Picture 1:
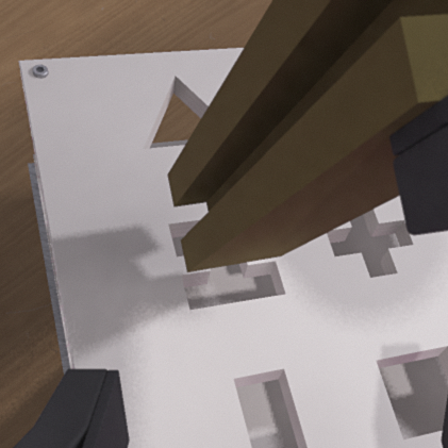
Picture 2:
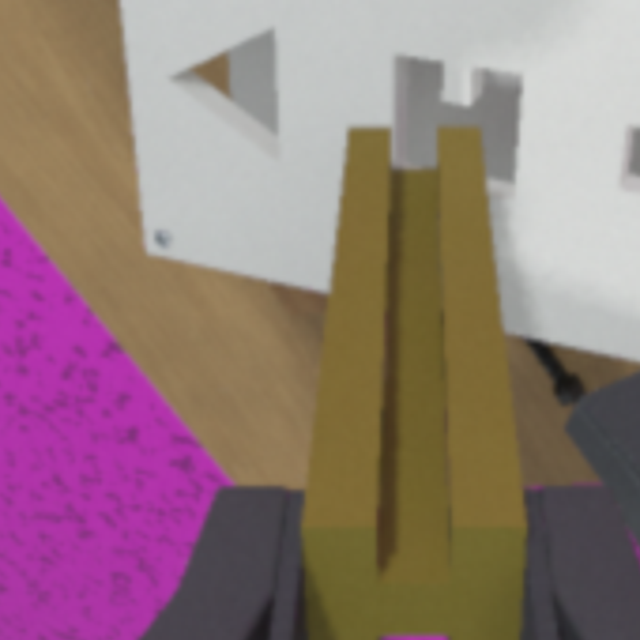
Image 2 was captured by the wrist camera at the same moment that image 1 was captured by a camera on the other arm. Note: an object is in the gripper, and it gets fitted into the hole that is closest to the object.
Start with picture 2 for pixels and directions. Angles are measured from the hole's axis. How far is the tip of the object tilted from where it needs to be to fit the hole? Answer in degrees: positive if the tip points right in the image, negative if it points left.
-21°
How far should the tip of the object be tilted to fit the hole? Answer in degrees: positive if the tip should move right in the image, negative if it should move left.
+21°
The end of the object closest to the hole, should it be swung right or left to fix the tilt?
It should be swung right.
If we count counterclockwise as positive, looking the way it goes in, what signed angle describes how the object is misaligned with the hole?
2°
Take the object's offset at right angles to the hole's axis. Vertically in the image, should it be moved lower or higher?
Higher
